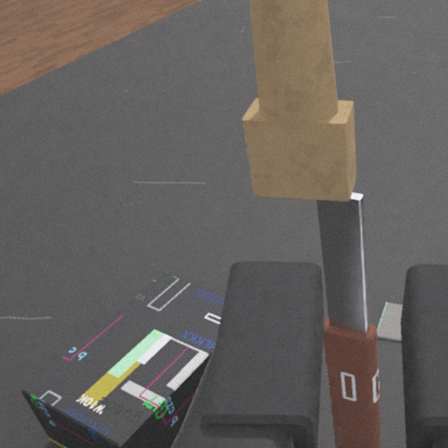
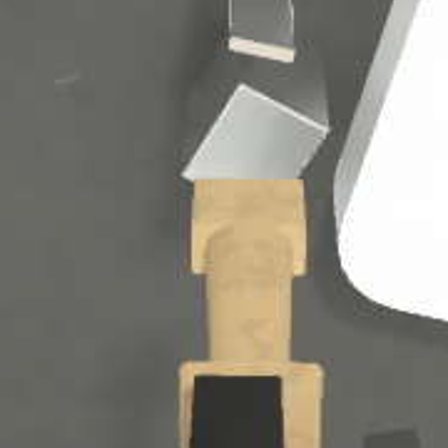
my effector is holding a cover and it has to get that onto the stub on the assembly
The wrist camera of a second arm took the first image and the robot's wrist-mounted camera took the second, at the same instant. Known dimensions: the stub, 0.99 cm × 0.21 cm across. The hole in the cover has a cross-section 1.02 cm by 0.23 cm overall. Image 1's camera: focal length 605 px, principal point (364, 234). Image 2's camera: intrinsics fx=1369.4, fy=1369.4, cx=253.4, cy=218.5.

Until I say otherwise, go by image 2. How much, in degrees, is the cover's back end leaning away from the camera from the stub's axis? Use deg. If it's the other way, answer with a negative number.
-1

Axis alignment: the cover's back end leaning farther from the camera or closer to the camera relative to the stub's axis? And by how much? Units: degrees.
closer, 1°

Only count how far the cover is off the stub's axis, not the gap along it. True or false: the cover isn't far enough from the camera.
False

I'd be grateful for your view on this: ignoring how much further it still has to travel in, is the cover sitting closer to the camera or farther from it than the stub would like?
farther

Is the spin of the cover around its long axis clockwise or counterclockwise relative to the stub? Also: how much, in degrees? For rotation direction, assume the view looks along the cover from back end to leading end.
counterclockwise, 12°

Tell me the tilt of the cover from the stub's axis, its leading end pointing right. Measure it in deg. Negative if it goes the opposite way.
-1
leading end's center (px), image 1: (306, 187)
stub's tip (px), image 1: (339, 193)
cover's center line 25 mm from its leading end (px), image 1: (291, 38)
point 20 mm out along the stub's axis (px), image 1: (332, 103)
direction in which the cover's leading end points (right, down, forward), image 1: [0.03, 0.80, 0.59]
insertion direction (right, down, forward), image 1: [0.04, 0.80, 0.61]
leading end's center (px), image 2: (248, 201)
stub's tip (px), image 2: (261, 49)
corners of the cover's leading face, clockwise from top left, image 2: (194, 177), (302, 178), (300, 226), (194, 224)
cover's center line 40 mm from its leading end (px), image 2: (249, 358)
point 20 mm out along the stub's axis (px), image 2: (262, 108)
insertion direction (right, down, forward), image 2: [0.00, -0.51, 0.86]
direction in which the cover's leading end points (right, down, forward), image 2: [-0.01, -0.50, 0.87]
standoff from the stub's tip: 13.5 mm
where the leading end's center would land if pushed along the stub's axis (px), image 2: (248, 159)
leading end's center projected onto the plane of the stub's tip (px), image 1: (313, 249)

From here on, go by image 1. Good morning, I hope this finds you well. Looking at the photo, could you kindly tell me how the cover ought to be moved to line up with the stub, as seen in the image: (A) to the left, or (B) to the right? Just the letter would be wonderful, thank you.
B

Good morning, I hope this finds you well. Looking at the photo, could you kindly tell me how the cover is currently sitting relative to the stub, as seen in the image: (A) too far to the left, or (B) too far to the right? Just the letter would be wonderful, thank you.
A
